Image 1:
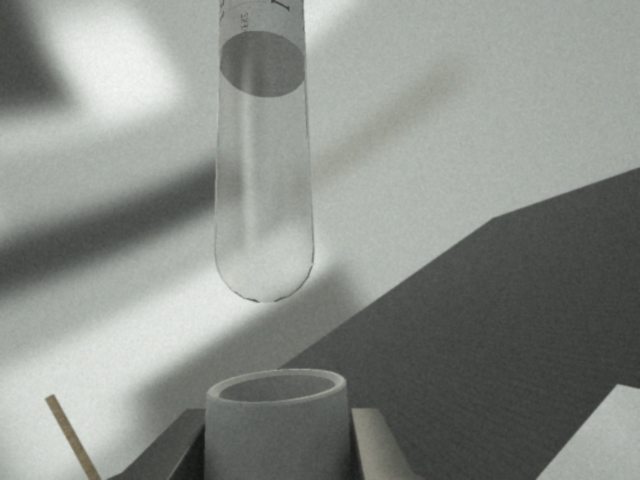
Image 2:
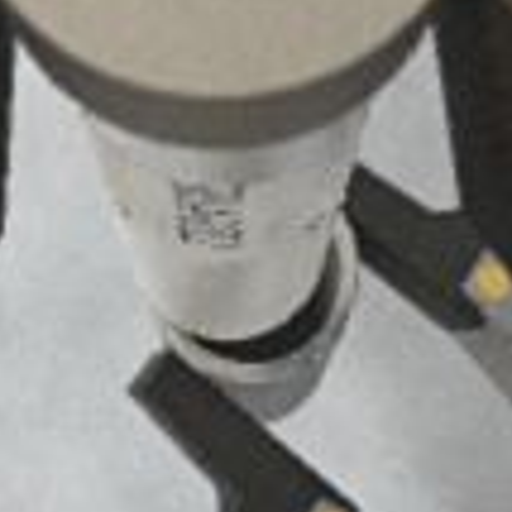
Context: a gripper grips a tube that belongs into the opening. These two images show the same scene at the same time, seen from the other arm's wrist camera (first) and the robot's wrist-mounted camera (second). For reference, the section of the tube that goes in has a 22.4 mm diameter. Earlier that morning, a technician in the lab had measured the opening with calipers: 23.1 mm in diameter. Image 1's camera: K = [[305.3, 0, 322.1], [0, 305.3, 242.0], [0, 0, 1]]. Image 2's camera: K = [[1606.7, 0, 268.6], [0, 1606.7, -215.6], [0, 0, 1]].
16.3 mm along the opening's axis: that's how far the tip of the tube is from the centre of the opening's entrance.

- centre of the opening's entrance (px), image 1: [278, 382]
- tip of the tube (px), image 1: [266, 302]
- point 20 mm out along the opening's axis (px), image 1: [276, 284]
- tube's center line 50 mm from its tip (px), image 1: [264, 102]
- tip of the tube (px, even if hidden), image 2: [228, 253]
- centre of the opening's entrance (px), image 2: [252, 268]
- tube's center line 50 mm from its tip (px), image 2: [226, 156]
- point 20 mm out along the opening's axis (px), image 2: [253, 239]
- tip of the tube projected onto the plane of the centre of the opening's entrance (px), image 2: [228, 275]
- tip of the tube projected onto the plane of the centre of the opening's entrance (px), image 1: [267, 381]

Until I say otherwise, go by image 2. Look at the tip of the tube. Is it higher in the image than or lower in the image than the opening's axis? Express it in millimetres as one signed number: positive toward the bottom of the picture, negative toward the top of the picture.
0.9

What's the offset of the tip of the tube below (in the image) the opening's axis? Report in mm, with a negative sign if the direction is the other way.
0.9
